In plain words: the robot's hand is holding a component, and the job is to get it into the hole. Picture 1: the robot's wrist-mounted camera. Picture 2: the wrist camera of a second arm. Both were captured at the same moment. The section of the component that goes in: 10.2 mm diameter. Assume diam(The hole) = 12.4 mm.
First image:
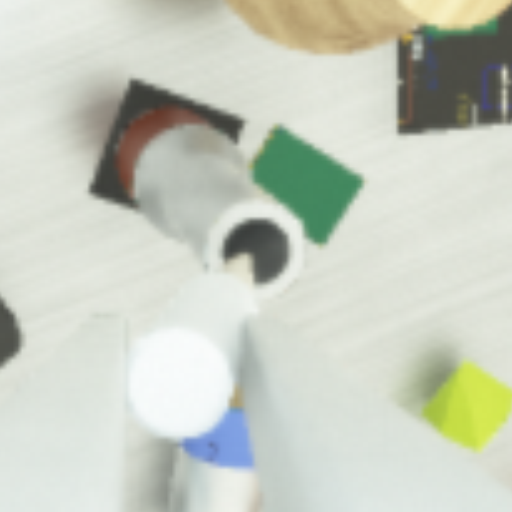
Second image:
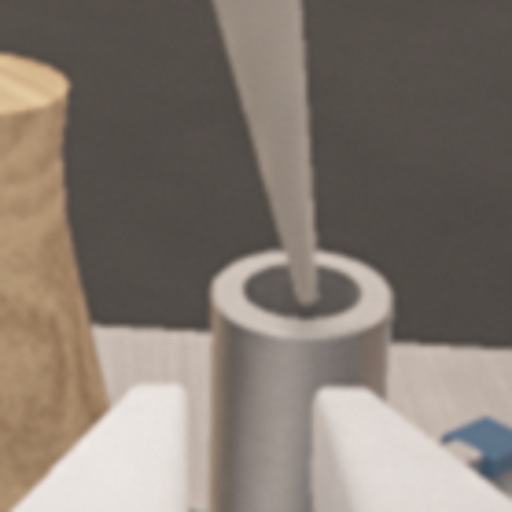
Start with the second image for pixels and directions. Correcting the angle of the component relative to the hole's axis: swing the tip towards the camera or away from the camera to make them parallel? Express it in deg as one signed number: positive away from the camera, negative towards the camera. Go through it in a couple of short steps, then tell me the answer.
If it were straight, the component would be seen about 62° from end-on
It's seen about 48° from end-on
Its back end leans 62 - 48 = 14° towards the camera, so its tip points away from the camera
Final answer: -14
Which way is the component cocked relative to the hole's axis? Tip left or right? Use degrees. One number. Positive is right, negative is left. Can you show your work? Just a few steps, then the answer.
Tip at (307, 297)
30 mm back along its center line: (267, 59)
If it were straight, that would be at (320, 20)
The difference has a component of 49.7 px left
At about 10.69 px/mm, that's 49.7 / 10.69 = 4.6 mm
Its back end leans asin(4.6 / 30) = 9° that way, so its tip points right
Final answer: 9
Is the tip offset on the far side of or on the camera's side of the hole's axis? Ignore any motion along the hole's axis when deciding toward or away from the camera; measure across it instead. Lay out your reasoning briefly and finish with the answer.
The second image: tip at (307, 297), hole at (302, 290)
The first image: tip at (245, 258), hole at (256, 251)
Let g be the gap along the axis, d the offset away from the second image's camera, and s the offset to the right in the second image
s ≈ 0.6 mm
In the second image it looks -0.7 mm out along the axis: 0.88 g + 0.47 d = -0.7
In the first image it looks -2.2 mm across the axis (right is positive): 0.86 d - 0.5 s = -2.2
Solving: g = 0.4 mm, d = -2.2 mm
Final answer: camera's side
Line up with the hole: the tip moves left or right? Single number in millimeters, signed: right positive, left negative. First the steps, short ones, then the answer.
Tip at (307, 297), hole at (302, 290)
Gap along the axis ≈ 0.4 mm
Pushed straight in, it lands at (307, 300)
Its miss has a component of 6.1 px right
Scale that way ≈ 9.76 px/mm
Offset = 6.1 / 9.76 = 0.6 mm
Final answer: -0.6
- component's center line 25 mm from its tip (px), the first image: (233, 280)
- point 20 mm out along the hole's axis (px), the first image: (283, 280)
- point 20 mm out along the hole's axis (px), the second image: (309, 112)
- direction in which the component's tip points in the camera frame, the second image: [0.18, 0.77, 0.61]
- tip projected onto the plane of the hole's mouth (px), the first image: (245, 258)
